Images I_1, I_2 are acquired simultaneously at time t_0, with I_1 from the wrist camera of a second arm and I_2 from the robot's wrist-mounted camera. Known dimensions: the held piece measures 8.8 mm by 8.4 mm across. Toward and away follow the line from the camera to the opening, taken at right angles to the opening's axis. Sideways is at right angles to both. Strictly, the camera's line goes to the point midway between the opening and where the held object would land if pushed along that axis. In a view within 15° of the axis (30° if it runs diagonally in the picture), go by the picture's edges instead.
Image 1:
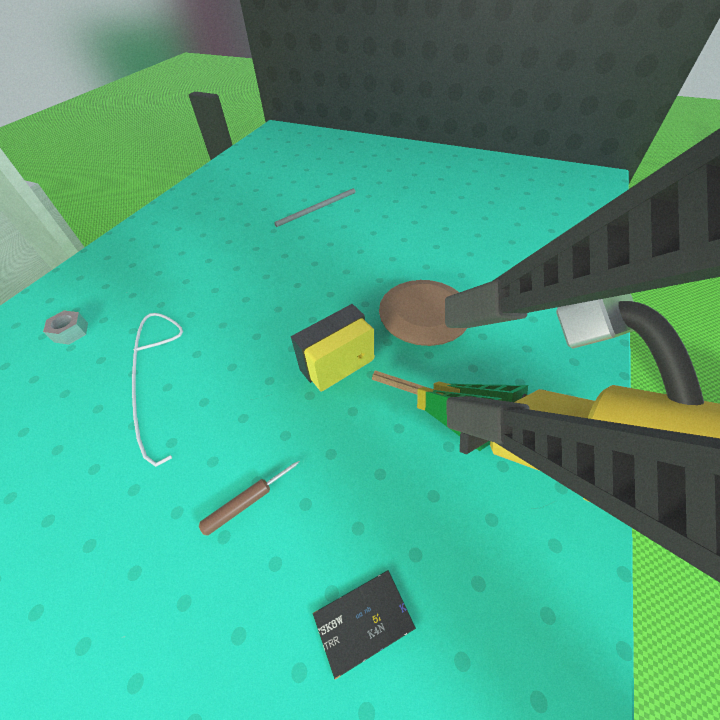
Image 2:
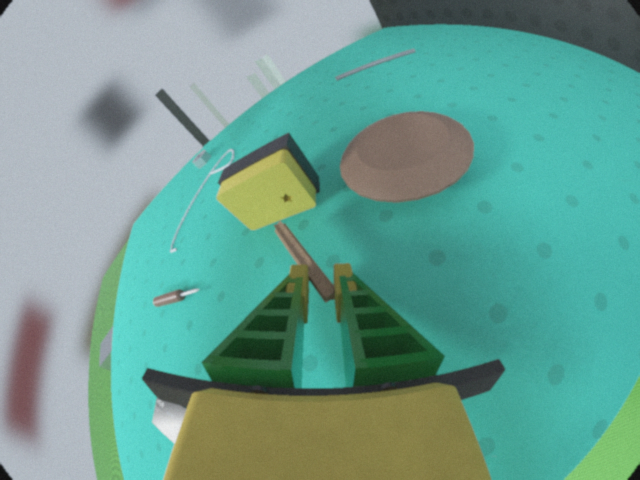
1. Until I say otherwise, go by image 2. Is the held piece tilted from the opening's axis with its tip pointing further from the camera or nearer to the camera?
Further
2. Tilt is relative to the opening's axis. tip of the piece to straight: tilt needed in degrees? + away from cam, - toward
-19°
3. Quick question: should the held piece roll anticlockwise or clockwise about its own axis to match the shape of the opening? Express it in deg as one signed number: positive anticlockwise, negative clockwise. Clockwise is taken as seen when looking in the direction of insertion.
26
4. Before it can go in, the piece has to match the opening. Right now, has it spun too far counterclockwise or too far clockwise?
clockwise
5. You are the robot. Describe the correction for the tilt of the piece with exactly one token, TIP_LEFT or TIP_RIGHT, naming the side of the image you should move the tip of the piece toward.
TIP_RIGHT
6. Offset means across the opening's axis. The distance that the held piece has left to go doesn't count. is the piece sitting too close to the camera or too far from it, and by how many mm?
too far from the camera, 2.5 mm
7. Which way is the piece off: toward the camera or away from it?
Away from the camera, 2.5 mm.
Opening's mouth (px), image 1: (360, 356)
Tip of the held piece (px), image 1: (373, 375)
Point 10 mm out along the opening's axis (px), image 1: (367, 362)
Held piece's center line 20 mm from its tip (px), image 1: (394, 381)
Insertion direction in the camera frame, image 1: [-0.59, -0.62, 0.51]
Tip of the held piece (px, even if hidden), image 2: (278, 225)
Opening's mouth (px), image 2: (287, 198)
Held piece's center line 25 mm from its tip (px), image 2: (294, 247)
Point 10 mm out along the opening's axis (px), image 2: (285, 208)
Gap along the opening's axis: 0.0244 m
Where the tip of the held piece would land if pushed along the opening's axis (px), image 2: (282, 200)
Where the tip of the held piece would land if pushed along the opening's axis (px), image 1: (357, 358)
